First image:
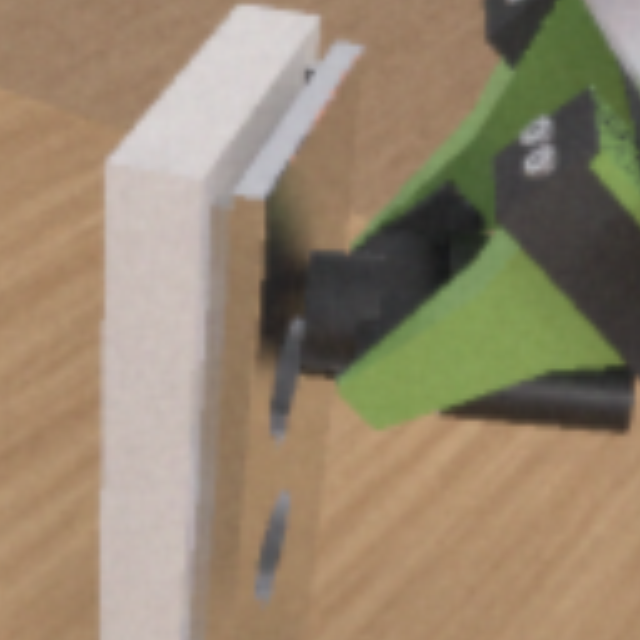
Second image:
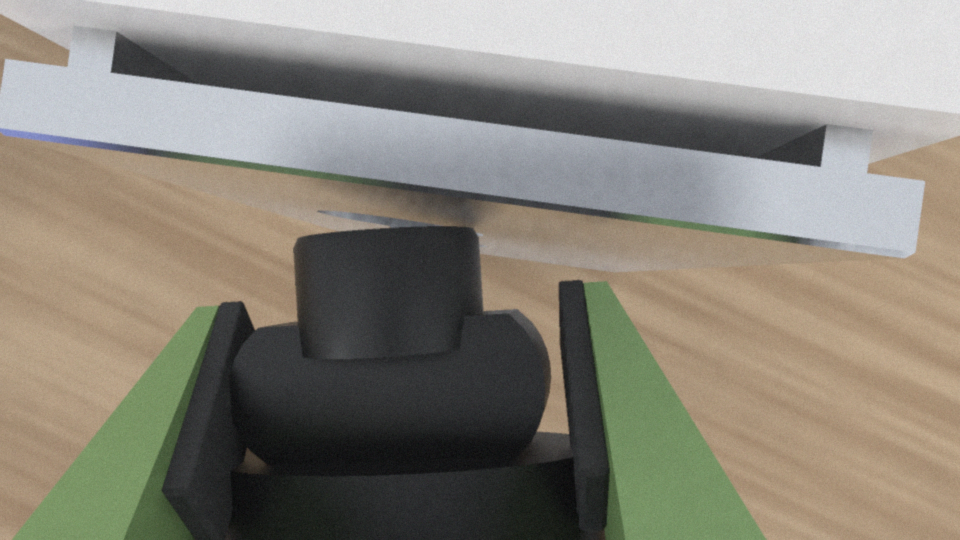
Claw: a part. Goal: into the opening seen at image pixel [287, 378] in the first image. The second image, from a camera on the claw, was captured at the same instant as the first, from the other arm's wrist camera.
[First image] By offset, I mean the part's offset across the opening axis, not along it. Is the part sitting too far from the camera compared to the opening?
No
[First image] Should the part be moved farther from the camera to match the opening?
Yes
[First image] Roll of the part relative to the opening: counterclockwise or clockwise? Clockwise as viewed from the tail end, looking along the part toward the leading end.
Counterclockwise
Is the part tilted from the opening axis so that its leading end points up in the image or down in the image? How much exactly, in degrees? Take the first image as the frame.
Down, 6.3°
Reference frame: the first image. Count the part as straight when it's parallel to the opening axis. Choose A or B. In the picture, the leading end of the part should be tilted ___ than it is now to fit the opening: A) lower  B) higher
B
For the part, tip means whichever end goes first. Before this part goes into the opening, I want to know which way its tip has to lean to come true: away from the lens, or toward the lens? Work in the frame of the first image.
Away from the lens
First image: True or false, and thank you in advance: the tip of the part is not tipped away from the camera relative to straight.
True
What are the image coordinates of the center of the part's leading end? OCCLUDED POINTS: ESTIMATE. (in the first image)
(305, 306)
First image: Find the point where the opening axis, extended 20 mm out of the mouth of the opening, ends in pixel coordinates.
(409, 404)
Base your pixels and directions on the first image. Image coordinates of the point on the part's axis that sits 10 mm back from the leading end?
(369, 312)
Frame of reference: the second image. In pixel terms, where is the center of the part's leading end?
(386, 234)
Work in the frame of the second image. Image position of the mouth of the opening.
(401, 223)
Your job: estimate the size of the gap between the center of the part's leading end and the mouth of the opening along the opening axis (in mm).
1.9 mm
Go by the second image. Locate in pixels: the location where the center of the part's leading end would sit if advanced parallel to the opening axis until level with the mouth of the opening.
(389, 215)
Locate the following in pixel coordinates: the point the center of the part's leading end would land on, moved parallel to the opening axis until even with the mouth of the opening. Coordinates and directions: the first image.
(293, 304)
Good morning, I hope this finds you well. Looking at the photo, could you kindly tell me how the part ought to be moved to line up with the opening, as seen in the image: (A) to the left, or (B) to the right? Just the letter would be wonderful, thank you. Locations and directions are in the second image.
B
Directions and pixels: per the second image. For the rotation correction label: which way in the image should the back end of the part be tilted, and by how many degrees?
Left, 11.5°
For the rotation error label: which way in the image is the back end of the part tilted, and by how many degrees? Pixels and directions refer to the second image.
Right, 11.5°
